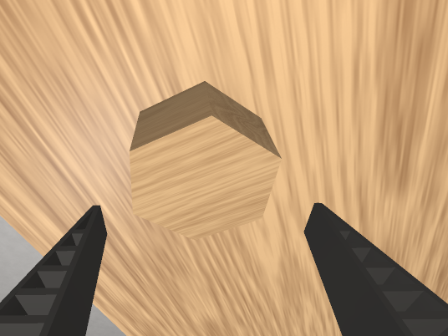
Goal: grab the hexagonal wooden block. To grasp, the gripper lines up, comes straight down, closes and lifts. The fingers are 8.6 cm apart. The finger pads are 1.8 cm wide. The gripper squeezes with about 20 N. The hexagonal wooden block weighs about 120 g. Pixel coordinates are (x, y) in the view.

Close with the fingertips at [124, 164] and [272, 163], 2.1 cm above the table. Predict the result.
It's held firmly, and lifts cleanly.
